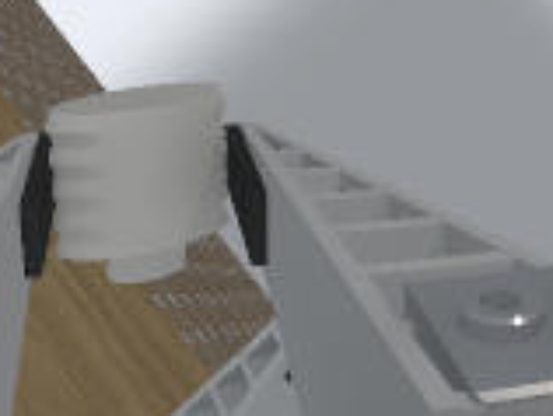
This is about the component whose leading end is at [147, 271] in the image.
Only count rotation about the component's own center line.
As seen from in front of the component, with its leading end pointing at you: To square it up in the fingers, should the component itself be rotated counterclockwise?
yes
